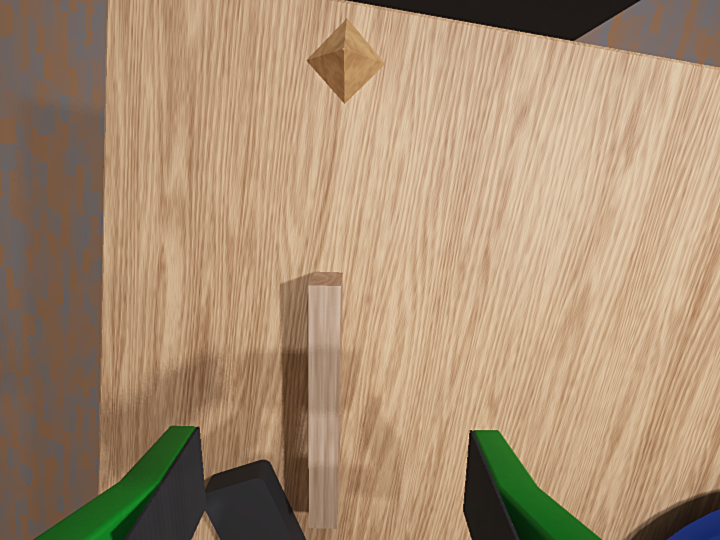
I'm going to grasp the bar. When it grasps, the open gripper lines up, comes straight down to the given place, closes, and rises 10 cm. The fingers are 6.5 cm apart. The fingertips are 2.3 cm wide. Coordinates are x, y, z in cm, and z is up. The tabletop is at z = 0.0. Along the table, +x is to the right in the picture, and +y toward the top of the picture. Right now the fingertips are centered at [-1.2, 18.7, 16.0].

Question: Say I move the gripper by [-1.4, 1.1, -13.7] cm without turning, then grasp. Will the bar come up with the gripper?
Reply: Yes.
